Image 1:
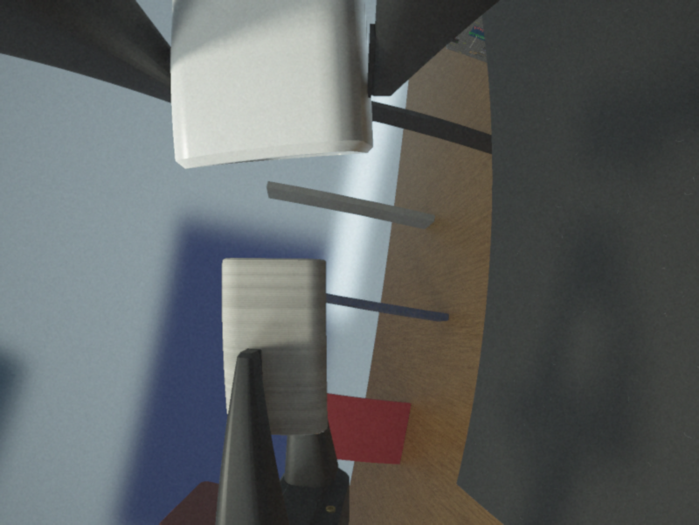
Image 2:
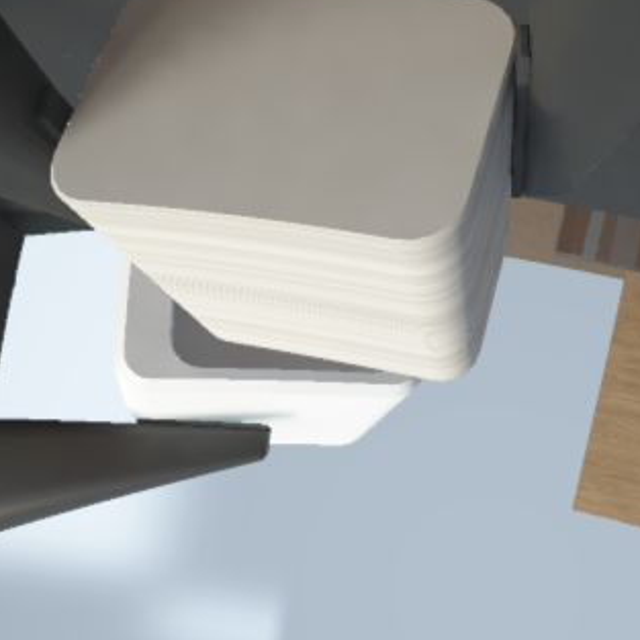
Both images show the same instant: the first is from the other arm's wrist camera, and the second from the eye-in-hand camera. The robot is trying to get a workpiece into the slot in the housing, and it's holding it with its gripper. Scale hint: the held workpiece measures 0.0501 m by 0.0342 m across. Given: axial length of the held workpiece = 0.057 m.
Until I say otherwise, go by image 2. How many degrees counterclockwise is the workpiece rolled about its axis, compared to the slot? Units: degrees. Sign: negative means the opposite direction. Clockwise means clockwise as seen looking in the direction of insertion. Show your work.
Across its leading end, its midline runs from (225, 249) to (491, 295)
Matched to the slot, that would run from (219, 280) to (495, 262)
So it's rolled about 14° clockwise
Final answer: -14
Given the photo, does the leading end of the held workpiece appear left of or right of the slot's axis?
Right
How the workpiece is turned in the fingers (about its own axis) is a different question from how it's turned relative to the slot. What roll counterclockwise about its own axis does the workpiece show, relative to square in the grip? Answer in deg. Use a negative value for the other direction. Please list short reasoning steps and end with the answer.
Across its leading end, its midline runs from (225, 249) to (491, 295)
Square in the fingers, that would run from (219, 280) to (495, 262)
So it's rolled about 14° clockwise
Final answer: -14
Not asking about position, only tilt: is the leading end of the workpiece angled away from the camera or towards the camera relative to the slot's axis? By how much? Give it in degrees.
Away, 8°
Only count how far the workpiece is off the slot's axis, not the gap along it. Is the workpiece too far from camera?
No
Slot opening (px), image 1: (289, 157)
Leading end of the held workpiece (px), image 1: (278, 263)
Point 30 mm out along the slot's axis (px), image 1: (296, 244)
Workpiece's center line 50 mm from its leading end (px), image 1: (280, 392)
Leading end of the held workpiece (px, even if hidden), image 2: (353, 268)
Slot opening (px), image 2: (290, 292)
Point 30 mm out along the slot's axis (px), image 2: (311, 236)
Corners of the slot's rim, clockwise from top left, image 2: (179, 214), (404, 229), (404, 374), (168, 367)
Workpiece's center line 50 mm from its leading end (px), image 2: (287, 118)
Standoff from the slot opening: 38.6 mm
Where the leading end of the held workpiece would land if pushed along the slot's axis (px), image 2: (317, 334)
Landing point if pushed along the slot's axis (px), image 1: (268, 159)
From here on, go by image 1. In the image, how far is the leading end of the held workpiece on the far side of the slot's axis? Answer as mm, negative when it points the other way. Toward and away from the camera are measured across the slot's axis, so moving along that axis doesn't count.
9.1
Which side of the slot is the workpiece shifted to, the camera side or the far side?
The far side, 9.1 mm.
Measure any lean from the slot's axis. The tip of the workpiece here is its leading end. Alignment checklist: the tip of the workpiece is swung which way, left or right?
right
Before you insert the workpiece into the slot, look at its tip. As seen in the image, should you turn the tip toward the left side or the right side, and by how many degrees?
The left side, 7 degrees
